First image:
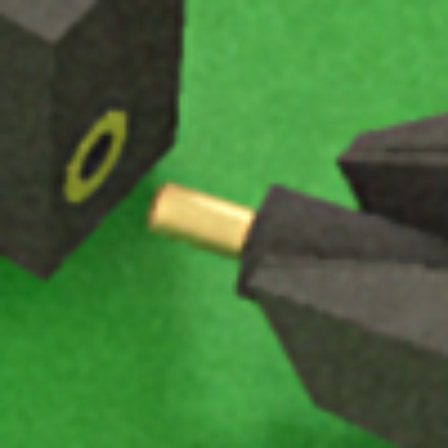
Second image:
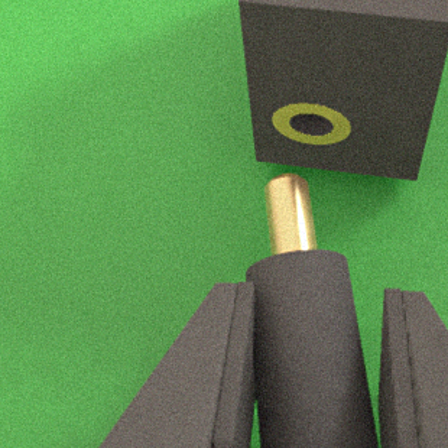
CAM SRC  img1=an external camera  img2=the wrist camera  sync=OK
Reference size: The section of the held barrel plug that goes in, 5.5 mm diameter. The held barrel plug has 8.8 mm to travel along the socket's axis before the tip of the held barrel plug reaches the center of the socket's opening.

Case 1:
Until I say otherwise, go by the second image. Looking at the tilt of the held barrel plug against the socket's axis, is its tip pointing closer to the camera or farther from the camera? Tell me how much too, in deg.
0 degrees
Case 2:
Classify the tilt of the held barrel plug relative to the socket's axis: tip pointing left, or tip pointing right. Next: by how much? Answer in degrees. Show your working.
Tip at (285, 180)
20 mm back along its center line: (307, 351)
If it were straight, that would be at (259, 350)
The difference has a component of 48.1 px right
At about 9.16 px/mm, that's 48.1 / 9.16 = 5.3 mm
Its rear end leans asin(5.3 / 20) = 15° that way, so its tip points left
=> 15 degrees left
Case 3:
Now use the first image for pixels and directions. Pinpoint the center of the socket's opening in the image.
(95, 156)
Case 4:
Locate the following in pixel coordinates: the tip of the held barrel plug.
(153, 205)
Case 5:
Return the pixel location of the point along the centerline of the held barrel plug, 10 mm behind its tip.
(246, 236)
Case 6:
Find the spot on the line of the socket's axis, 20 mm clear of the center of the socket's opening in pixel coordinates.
(256, 250)
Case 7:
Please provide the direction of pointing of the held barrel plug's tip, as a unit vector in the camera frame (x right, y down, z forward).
[-0.92, -0.30, 0.26]
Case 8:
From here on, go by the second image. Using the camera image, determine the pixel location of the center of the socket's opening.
(311, 124)
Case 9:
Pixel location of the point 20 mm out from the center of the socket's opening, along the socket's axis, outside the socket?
(290, 274)
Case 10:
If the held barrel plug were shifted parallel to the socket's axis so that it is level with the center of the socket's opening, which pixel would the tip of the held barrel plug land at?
(294, 119)
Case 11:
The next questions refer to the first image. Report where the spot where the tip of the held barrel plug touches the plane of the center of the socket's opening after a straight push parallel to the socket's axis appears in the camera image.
(83, 164)
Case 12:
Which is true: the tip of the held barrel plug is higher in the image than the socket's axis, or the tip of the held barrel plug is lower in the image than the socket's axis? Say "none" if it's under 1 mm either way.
lower
